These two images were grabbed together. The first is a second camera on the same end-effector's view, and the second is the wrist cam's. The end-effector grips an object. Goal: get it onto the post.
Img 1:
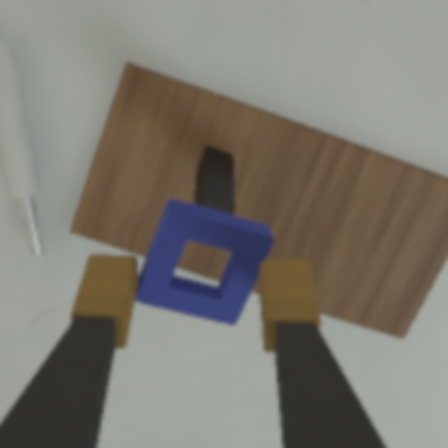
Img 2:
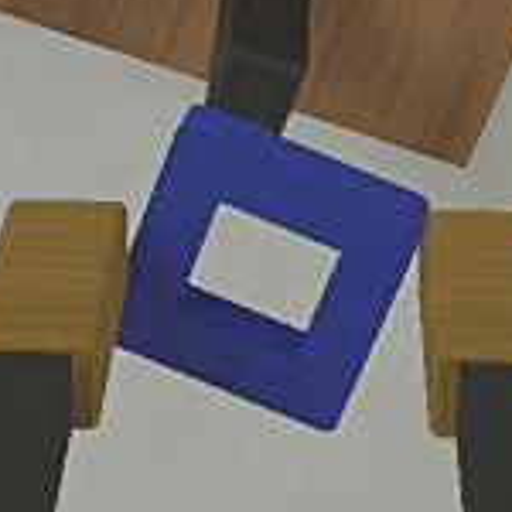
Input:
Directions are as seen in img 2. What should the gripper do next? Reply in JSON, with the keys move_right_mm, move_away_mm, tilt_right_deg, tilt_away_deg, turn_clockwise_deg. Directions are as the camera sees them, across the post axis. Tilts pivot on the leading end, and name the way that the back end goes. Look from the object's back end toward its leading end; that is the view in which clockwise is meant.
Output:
{"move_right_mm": -2.1, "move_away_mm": -3.3, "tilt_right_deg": 8, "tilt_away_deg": 2, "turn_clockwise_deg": 0}
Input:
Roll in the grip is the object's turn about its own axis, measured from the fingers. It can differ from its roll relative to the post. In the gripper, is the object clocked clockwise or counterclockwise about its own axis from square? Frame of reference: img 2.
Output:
clockwise
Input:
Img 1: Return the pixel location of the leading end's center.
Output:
(201, 257)
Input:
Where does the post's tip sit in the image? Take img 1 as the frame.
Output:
(213, 222)
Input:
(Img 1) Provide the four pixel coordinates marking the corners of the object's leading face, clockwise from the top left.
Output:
(168, 196), (271, 225), (232, 312), (133, 288)
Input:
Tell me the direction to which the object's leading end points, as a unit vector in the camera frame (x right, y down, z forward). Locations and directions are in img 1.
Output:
[-0.14, -0.41, 0.90]
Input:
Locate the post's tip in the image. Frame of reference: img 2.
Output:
(254, 95)
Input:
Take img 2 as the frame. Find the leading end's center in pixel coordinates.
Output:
(268, 254)
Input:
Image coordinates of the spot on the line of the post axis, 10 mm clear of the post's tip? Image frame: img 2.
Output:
(250, 145)
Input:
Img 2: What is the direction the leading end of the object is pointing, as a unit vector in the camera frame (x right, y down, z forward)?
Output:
[0.14, -0.32, 0.94]
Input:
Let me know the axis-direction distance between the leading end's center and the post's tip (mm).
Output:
22 mm
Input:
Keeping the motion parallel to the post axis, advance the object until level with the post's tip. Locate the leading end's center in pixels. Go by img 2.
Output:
(276, 130)
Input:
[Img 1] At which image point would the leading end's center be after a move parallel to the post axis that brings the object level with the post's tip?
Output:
(204, 207)
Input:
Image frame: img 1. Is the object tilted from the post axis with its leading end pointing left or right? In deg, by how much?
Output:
left, 8°
